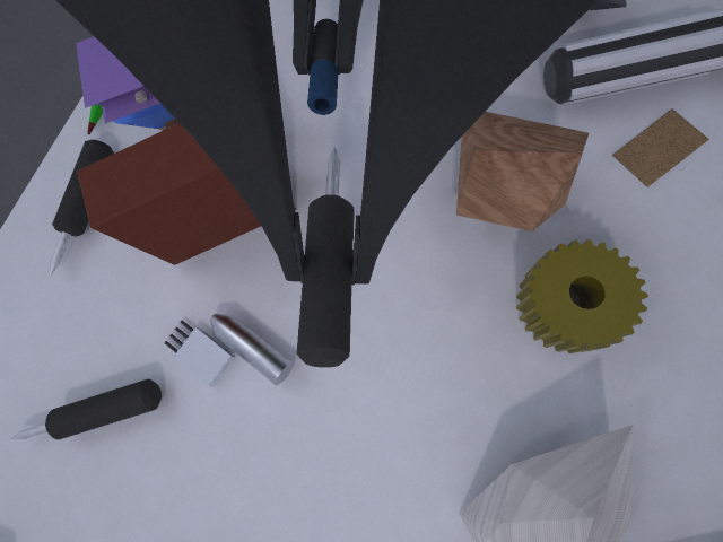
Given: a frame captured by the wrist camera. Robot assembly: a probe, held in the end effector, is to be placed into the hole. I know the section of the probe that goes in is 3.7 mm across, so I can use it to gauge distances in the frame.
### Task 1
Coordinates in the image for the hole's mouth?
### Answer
[321, 105]
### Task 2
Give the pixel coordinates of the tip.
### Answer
[334, 148]
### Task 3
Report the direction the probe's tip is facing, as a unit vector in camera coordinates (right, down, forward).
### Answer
[0.02, -0.90, 0.43]
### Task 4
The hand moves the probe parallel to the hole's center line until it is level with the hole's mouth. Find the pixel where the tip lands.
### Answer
[337, 109]
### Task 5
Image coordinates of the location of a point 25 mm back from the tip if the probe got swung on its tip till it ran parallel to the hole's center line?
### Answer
[330, 220]
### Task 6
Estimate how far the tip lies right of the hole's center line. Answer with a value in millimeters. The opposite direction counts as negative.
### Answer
4.7
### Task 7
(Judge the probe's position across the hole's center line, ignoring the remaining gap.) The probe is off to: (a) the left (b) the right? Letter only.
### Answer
b
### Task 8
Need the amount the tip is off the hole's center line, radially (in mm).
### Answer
4.9
